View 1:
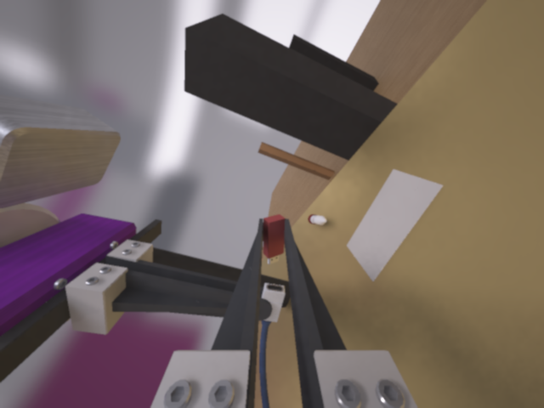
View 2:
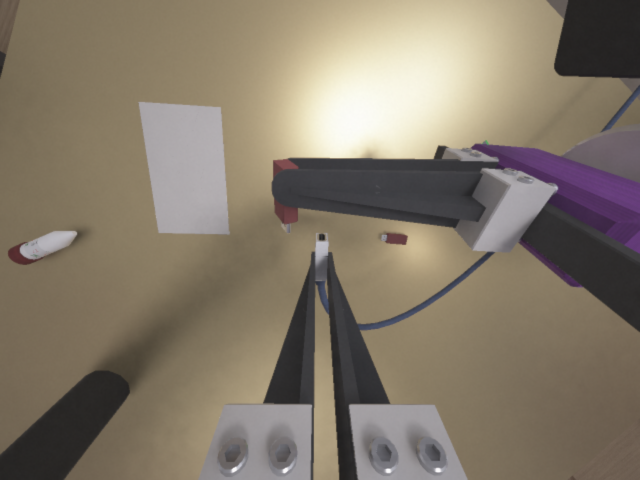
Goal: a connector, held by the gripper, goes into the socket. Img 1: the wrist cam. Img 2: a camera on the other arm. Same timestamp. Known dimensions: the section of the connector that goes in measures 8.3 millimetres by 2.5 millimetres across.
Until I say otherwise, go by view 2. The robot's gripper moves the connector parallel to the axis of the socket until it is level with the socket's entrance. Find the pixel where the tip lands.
[286, 237]

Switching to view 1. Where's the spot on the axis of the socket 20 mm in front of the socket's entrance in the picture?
[282, 260]

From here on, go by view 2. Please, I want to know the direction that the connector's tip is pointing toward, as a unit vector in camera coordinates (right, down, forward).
[-0.08, 0.81, 0.58]

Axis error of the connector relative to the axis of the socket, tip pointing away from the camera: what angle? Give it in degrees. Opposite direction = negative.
10.6

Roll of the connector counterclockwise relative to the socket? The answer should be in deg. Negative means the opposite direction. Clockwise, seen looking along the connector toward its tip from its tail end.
30.4

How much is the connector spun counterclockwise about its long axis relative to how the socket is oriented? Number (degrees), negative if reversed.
30.4

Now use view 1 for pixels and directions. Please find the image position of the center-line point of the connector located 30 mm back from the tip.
[274, 223]

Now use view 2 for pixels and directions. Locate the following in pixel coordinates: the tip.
[286, 229]

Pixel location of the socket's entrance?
[321, 237]

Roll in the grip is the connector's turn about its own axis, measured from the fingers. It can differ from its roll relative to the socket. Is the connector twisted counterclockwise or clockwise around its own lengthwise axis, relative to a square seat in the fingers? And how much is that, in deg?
counterclockwise, 30.4°

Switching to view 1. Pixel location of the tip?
[273, 261]

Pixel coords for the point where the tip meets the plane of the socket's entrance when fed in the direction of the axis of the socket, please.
[271, 267]

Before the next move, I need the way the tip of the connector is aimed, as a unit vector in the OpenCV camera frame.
[-0.02, 0.92, 0.39]

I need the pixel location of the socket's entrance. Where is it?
[274, 287]

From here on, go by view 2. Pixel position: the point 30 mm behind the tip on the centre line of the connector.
[285, 171]

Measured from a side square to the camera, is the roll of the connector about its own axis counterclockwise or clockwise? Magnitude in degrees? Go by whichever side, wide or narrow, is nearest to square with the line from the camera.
Hard to tell from this view: probably between 4.0° counterclockwise and 33.0° counterclockwise. A closer look or another angle would help.

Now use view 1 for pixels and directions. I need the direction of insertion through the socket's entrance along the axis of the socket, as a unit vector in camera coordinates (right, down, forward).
[-0.20, 0.92, 0.33]

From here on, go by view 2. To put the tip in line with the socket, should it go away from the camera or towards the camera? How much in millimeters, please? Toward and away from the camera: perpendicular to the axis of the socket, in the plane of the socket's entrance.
away, 0.7 mm

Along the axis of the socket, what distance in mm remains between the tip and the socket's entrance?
4.8 mm

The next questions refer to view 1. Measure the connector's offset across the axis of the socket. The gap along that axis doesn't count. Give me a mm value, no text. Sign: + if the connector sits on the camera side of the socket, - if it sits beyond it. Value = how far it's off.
-17.8

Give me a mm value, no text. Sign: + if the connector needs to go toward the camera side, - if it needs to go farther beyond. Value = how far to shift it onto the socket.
17.8
